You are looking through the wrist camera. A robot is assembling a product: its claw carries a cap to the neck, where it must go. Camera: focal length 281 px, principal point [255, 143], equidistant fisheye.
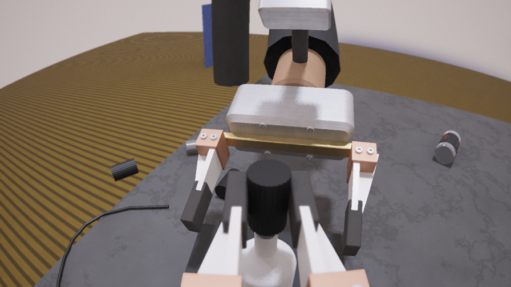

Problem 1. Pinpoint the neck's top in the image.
[266, 231]
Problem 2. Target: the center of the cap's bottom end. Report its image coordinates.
[267, 221]
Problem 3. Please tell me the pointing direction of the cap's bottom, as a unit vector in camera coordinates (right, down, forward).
[0.00, 0.85, 0.53]
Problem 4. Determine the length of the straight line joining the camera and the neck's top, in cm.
14.5 cm
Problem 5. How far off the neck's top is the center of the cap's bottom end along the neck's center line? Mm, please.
9 mm
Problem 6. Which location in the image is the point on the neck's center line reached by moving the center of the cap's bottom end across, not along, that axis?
[266, 220]
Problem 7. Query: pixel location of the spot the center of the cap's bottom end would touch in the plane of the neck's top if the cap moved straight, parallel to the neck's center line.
[266, 233]
